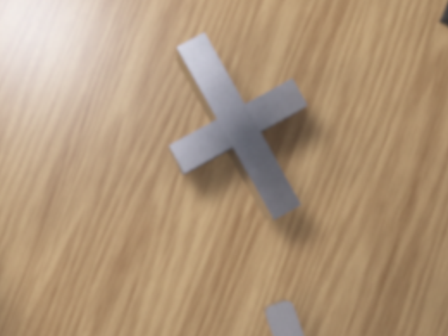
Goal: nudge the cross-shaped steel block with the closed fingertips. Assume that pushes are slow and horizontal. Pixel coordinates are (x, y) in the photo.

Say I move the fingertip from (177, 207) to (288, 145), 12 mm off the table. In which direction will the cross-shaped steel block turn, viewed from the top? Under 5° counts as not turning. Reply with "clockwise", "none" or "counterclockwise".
counterclockwise
